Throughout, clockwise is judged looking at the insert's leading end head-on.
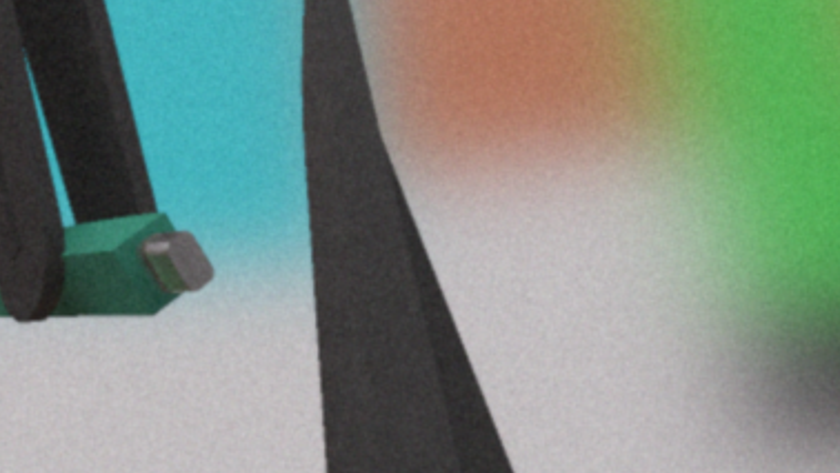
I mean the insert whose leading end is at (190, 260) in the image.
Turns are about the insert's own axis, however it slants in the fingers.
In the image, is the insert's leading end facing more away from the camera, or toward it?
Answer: Toward
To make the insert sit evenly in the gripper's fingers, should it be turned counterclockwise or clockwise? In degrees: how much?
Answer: Clockwise, 31°
